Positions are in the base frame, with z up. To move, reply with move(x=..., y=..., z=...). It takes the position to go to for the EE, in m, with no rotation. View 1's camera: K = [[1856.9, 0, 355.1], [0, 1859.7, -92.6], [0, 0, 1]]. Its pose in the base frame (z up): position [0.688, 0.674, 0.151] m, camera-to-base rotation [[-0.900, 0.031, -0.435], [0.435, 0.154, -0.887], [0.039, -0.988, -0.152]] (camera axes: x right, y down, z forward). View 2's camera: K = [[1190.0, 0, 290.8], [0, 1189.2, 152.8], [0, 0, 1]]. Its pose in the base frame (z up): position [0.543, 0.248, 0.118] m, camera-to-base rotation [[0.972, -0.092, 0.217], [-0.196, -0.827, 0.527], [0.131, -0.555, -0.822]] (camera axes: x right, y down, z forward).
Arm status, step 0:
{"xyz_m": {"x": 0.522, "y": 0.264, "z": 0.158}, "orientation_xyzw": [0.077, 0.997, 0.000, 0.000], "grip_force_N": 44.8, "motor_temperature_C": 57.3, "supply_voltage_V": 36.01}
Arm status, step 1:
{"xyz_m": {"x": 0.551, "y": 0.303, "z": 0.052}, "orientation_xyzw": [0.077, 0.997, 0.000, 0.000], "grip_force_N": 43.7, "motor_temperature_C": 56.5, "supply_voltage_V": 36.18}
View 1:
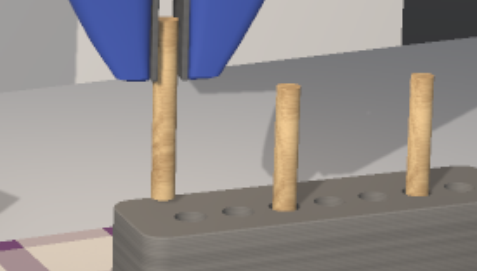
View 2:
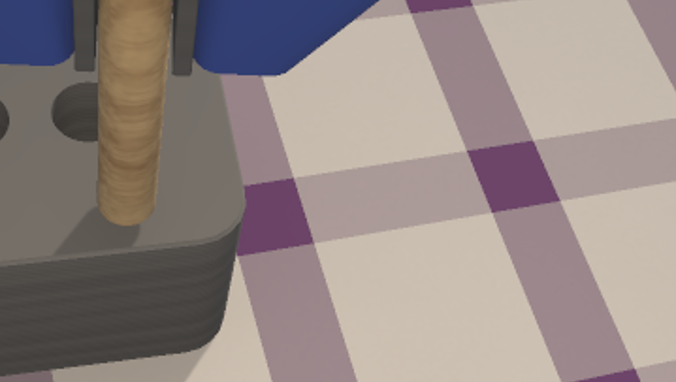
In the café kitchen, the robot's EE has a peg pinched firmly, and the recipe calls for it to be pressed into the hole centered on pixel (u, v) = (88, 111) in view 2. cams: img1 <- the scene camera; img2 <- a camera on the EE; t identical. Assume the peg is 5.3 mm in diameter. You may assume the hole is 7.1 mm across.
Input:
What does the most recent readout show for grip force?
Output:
43.7 N

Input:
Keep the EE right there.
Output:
move(x=0.551, y=0.303, z=0.052)

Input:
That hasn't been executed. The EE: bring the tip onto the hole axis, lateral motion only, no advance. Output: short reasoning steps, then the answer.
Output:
Now at {"x": 0.551, "y": 0.303, "z": 0.052}
Move by {"x": -0.002, "y": 0.011, "z": 0.000}
x: 0.551 - 0.002 = 0.549
y: 0.303 + 0.011 = 0.314
z: 0.052 + 0.000 = 0.052
Final answer: move(x=0.549, y=0.314, z=0.052)
